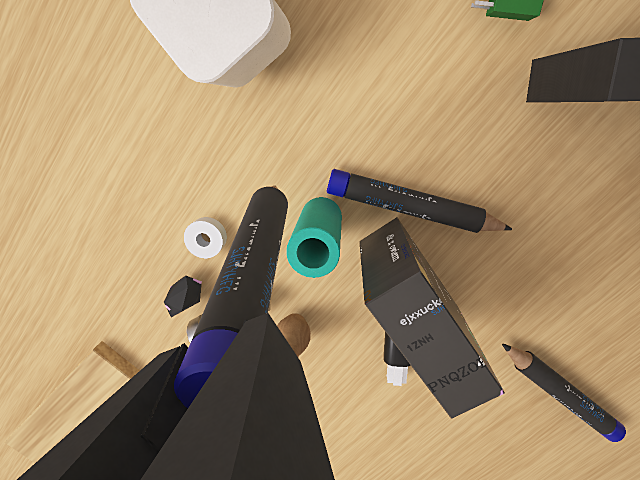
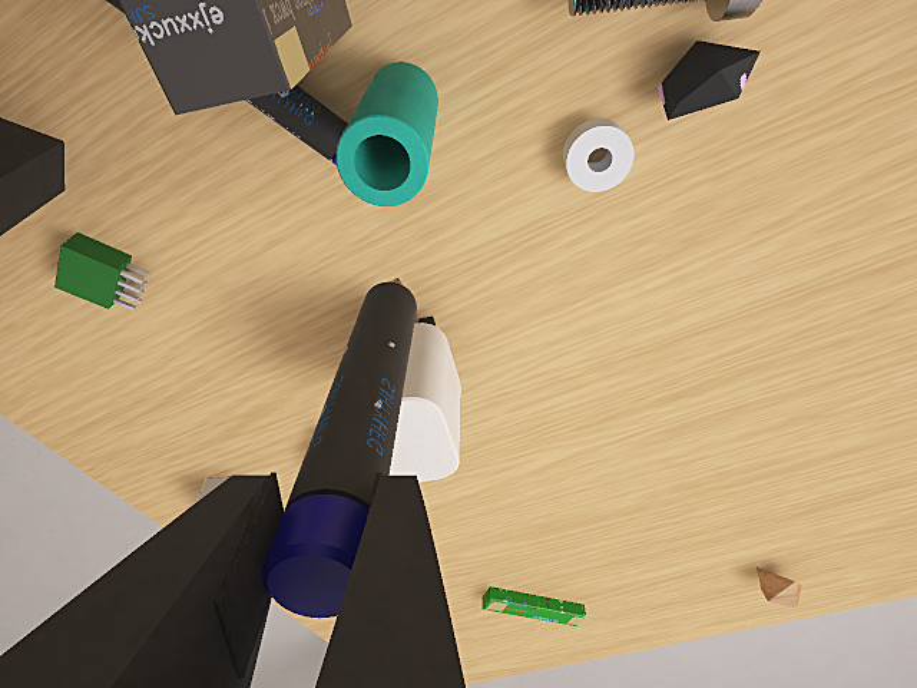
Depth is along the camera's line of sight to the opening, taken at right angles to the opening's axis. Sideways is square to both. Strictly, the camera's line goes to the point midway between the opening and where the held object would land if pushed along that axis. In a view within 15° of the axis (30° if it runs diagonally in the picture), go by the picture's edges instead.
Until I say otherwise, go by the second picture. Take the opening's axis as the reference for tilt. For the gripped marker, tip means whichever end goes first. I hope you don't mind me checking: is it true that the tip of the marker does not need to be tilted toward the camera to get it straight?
No
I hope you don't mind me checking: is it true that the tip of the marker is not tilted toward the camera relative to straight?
Yes
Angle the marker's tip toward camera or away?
toward
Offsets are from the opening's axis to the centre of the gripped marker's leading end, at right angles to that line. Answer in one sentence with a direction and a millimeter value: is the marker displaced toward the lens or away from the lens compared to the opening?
It is displaced 30.9 mm away from the lens.
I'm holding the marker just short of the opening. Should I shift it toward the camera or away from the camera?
I should shift it toward the camera.
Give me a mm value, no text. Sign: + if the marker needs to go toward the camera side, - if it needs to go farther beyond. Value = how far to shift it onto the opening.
30.9
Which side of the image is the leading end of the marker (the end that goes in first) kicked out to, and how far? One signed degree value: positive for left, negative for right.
-2°
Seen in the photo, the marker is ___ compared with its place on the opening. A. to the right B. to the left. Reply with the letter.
A
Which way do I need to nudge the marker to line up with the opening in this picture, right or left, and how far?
Left, 11.1 mm
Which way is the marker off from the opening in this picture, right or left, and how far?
Right, 11.1 mm
